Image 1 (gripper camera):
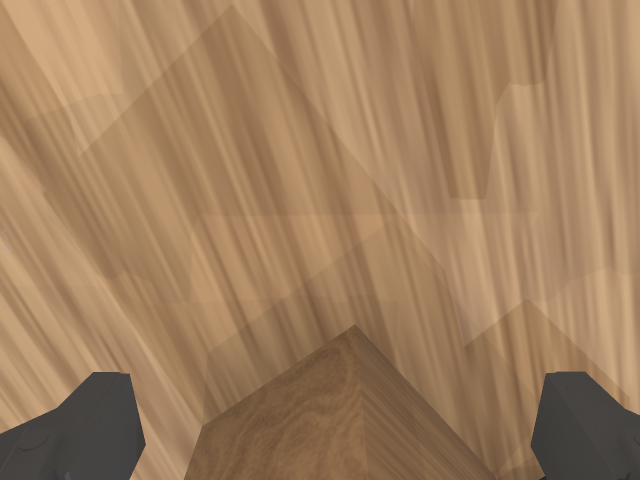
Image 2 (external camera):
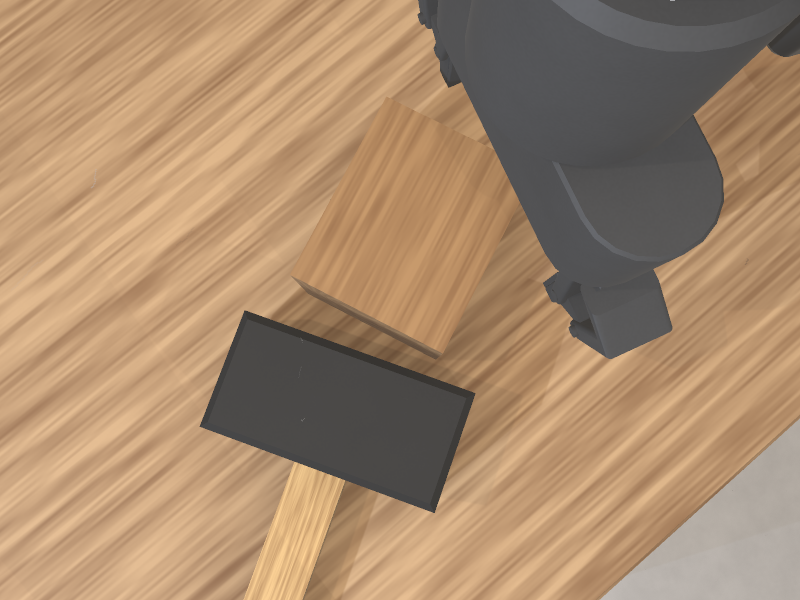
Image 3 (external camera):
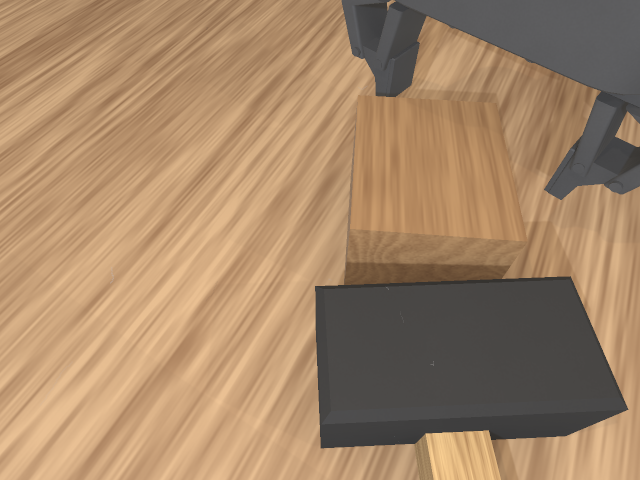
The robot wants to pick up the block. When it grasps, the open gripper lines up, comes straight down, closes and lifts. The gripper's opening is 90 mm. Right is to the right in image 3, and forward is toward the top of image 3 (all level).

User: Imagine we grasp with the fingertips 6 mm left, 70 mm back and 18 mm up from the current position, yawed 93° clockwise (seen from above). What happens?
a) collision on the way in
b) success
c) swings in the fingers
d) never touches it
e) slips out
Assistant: e
